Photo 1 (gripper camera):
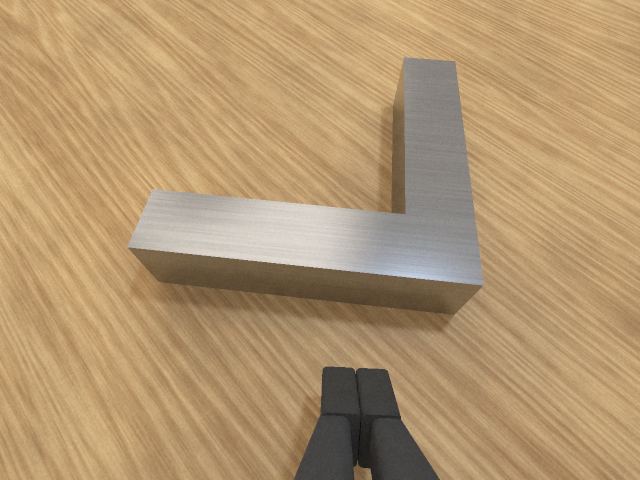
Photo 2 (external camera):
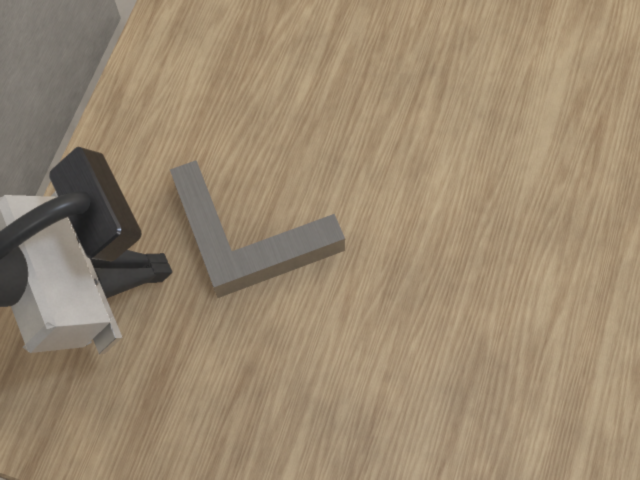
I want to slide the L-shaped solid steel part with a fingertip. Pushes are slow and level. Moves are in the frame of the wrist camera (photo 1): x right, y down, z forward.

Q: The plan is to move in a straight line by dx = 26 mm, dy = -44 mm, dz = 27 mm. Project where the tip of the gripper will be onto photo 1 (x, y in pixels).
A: (422, 229)

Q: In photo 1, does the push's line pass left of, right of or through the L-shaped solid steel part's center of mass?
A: Right of it

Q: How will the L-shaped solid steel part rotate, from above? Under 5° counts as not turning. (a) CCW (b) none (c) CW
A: a

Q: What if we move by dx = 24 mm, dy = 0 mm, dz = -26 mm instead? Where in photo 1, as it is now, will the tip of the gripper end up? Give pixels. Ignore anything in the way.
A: (489, 447)
